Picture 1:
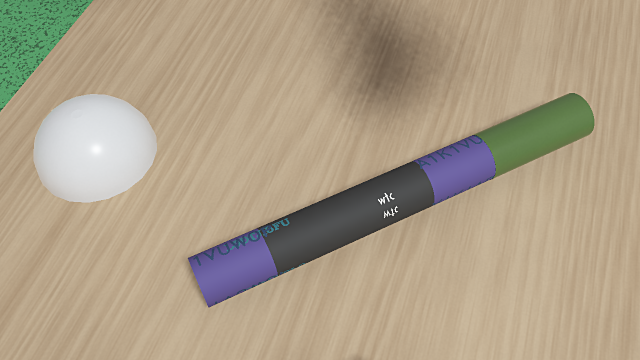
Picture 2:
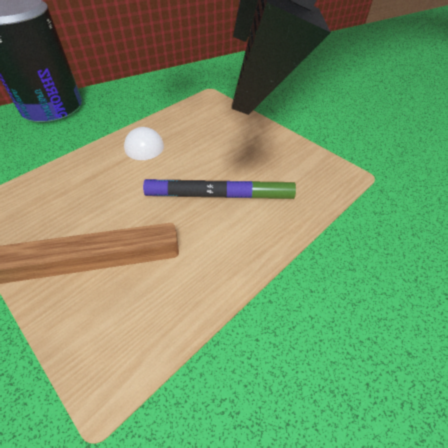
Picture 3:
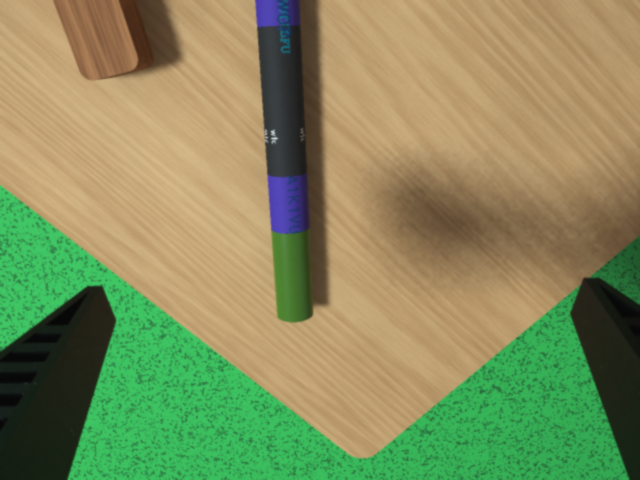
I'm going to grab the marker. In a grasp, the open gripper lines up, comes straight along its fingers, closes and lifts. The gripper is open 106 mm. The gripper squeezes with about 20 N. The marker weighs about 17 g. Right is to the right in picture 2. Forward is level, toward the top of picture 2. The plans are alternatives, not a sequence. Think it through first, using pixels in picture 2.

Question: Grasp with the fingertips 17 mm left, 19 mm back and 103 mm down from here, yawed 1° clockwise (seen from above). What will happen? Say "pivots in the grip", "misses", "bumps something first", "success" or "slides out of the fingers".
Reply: Open fingertips: (213, 234) and (220, 153)
Their height above the table: 7 mm
Way in: clear.
The fingers overlap it by 11 mm from their tips.
Width at the pads: 15 mm
Once gripped, the pads press on it head-on.
Weight: about 17 g
Center of mass: (220, 189)
The pads can hold that.
Answer: success

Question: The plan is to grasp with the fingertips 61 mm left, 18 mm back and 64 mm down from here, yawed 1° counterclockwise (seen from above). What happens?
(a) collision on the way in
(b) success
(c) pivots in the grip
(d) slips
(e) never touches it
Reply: Open fingertips: (155, 200) and (171, 119)
Their height above the table: 46 mm
Way in: clear.
Between the pads: nothing. They close 30 mm short of it.
Answer: e

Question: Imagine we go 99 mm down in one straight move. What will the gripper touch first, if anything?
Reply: Path of the gripper's tip: (239, 69) to (234, 172)
Height above the table: 110 mm to 12 mm
Nothing is in the way.
Answer: Nothing

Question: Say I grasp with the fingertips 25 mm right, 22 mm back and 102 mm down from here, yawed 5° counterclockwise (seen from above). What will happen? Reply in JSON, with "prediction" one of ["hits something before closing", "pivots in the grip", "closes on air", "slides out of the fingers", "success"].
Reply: Open fingertips: (254, 155) and (271, 236)
Their height above the table: 8 mm
Way in: clear.
The fingers overlap it by 11 mm from their tips.
Width at the pads: 16 mm
Once gripped, the pads press on it about 10° from head-on.
Weight: about 17 g
Center of mass: (220, 189)
The pads can hold that.
Answer: {"prediction": "success"}

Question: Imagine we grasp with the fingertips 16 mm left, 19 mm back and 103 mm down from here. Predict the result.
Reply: Open fingertips: (215, 233) and (219, 153)
Their height above the table: 8 mm
Way in: clear.
The fingers overlap it by 11 mm from their tips.
Width at the pads: 15 mm
Once gripped, the pads press on it head-on.
Weight: about 17 g
Center of mass: (220, 189)
The pads can hold that.
Answer: It's held firmly, and lifts cleanly.

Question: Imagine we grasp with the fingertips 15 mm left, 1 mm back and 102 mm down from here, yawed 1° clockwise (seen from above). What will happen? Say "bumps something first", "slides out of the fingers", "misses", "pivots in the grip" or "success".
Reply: Open fingertips: (216, 217) and (222, 142)
Their height above the table: 8 mm
Way in: clear.
The fingers overlap it by 11 mm from their tips.
Width at the pads: 15 mm
Once gripped, the pads press on it head-on.
Weight: about 17 g
Center of mass: (220, 189)
The pads can hold that.
Answer: success

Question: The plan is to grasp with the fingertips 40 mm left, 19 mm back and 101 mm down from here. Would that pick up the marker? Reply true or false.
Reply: Open fingertips: (186, 233) and (196, 152)
Their height above the table: 9 mm
Way in: clear.
The fingers overlap it by 10 mm from their tips.
Width at the pads: 15 mm
Once gripped, the pads press on it head-on.
Weight: about 17 g
Center of mass: (220, 189)
The pads can hold that.
Answer: true

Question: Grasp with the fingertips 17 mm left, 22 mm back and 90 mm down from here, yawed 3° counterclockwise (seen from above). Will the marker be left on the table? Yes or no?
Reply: Open fingertips: (216, 144) and (218, 226)
Their height above the table: 20 mm
Way in: clear.
Between the pads: nothing. They close 3 mm short of it.
Answer: Yes
